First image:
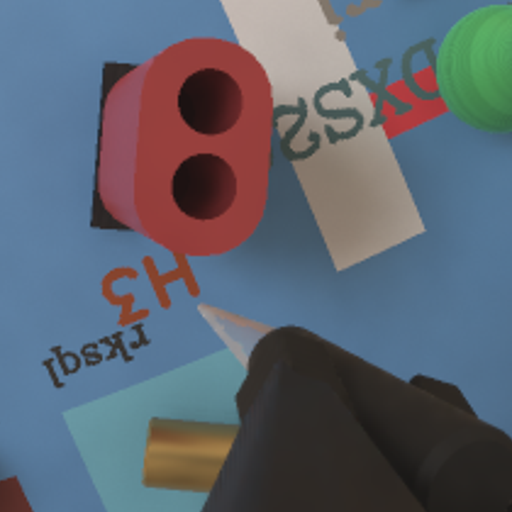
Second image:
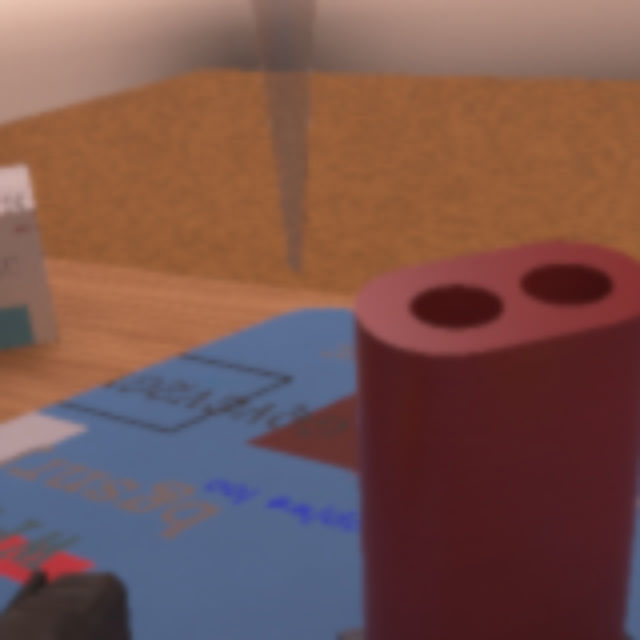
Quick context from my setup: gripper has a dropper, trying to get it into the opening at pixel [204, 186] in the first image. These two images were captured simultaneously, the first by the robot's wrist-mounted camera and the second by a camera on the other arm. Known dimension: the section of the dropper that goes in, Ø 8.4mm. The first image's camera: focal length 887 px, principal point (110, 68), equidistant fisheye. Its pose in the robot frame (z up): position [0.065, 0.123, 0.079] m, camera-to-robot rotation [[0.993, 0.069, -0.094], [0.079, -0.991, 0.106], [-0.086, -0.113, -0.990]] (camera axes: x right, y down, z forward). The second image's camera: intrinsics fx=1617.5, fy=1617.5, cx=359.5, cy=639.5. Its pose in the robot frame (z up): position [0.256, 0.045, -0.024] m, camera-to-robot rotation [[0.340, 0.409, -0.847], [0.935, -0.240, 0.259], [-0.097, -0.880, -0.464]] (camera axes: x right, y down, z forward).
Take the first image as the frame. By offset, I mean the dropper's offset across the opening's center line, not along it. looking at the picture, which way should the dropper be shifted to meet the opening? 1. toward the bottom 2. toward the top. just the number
2
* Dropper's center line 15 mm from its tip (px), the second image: (290, 149)
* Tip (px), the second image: (296, 267)
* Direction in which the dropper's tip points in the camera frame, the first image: [-0.15, 0.08, 0.98]
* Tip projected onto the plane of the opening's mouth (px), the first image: (191, 299)
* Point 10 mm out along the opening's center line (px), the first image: (217, 188)
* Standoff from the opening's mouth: 9 mm
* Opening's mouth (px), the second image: (456, 306)
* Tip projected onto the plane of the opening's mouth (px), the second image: (300, 335)
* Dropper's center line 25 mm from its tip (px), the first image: (245, 338)
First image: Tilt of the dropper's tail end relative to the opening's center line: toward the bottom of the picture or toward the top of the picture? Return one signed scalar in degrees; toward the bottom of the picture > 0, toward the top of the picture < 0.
0.7
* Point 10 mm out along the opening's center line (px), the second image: (457, 233)
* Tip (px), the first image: (202, 307)
